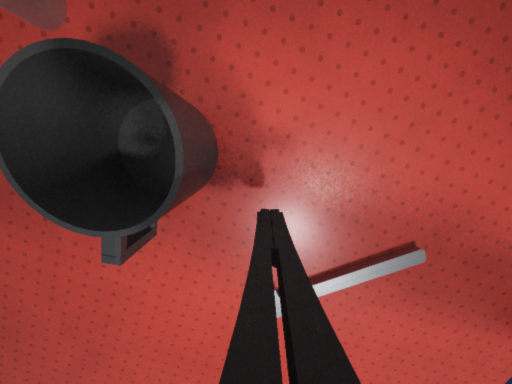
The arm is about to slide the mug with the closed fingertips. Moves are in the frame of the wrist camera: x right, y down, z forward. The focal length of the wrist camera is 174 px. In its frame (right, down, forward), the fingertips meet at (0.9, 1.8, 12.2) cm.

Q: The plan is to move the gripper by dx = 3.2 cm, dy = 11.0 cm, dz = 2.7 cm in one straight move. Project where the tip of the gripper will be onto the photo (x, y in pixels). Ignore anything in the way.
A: (303, 340)

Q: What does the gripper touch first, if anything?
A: Nothing

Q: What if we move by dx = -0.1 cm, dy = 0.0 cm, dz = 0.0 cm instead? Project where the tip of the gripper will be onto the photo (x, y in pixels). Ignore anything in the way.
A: (267, 217)

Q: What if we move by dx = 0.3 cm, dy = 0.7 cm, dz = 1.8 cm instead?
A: (271, 223)

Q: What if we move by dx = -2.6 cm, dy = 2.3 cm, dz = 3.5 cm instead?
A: (237, 236)

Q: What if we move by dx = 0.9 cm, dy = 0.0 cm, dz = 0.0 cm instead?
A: (281, 218)
